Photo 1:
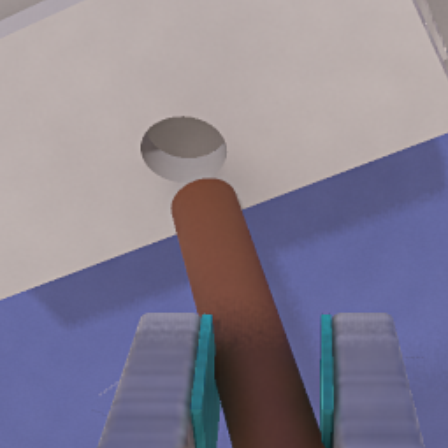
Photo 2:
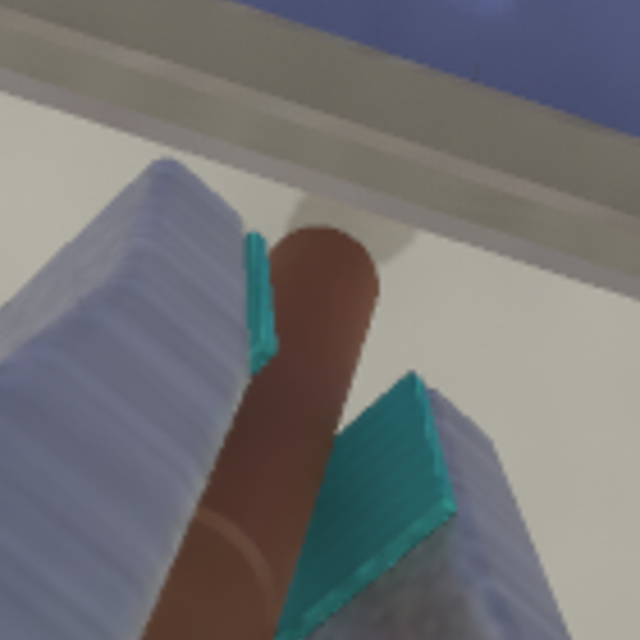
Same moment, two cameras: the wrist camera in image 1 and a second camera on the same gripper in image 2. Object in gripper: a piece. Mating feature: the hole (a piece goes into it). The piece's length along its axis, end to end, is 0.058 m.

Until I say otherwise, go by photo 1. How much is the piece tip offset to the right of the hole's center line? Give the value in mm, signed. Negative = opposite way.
3.8

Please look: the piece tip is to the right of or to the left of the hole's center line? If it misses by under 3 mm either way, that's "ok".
right

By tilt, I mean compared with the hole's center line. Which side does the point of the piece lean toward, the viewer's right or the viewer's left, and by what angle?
The viewer's left, 14°

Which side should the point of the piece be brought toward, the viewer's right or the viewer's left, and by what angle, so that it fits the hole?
The viewer's right, 14°

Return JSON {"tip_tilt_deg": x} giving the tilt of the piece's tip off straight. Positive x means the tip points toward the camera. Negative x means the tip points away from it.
{"tip_tilt_deg": -3}

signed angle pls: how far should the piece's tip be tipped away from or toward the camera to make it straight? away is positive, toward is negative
-3°

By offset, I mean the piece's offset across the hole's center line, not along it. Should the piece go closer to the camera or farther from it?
Closer

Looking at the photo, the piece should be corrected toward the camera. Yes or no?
Yes
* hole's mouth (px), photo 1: (183, 150)
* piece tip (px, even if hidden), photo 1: (203, 202)
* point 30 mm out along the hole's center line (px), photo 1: (166, 297)
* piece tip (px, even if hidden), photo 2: (320, 282)
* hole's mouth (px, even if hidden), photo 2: (275, 343)
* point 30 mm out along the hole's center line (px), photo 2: (290, 543)
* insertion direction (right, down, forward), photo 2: [0.01, -0.27, 0.96]
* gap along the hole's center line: 3.0 mm
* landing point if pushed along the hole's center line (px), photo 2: (318, 267)
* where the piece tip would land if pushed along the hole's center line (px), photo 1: (204, 189)

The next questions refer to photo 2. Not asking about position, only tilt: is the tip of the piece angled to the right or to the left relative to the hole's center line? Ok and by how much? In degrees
right, 10°

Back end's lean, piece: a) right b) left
b

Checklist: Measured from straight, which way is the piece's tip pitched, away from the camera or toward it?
The tip is pitched 11° away from the camera.

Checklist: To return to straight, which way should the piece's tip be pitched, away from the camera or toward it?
The tip should be pitched 11° toward the camera.
